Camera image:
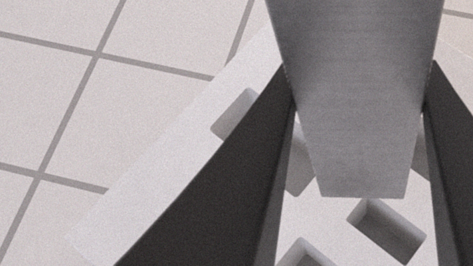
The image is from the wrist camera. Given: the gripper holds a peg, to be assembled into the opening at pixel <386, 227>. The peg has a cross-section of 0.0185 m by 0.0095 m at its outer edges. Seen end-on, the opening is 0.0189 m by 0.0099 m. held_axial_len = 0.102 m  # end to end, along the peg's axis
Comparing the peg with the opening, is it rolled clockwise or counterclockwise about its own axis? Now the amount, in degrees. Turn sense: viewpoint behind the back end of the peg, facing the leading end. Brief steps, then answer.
Across its leading end, its midline runs from [321, 176] to [404, 178]
Matched to the opening, that would run from [330, 153] to [396, 202]
So it's rolled about 36° counterclockwise
=> Counterclockwise, 36°

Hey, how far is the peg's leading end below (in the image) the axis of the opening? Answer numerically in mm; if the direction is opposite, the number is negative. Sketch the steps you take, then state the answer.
Leading end at [362, 177], opening at [386, 227]
Gap along the axis ≈ 24.2 mm
Pushed straight in, it lands at [361, 205]
Its miss has a component of 22.6 px toward the top of the picture
Scale that way ≈ 3.87 px/mm
Offset = 22.6 / 3.87 = 5.8 mm
=> -5.8

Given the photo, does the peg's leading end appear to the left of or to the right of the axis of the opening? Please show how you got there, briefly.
Leading end at [362, 177], opening at [386, 227]
Gap along the axis ≈ 24.2 mm
Pushed straight in, it lands at [361, 205]
Its miss has a component of 23.8 px left
Scale that way ≈ 3.92 px/mm
Offset = 23.8 / 3.92 = 6.1 mm
=> Left

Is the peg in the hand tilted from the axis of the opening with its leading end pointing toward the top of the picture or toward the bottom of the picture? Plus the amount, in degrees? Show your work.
Leading end at [362, 177]
50 mm back along its center line: [359, 86]
If it were straight, that would be at [366, 77]
The difference has a component of 8.3 px toward the bottom of the picture
At about 5.95 px/mm, that's 8.3 / 5.95 = 1.4 mm
Its back end leans asin(1.4 / 50) = 2° that way, so its leading end points toward the top of the picture
=> Up, 2°

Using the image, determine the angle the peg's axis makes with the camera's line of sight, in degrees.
16°

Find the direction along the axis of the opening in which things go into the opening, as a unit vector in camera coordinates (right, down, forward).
[0.07, 0.43, 0.90]

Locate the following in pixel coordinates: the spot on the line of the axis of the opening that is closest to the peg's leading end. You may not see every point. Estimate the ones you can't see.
[391, 202]
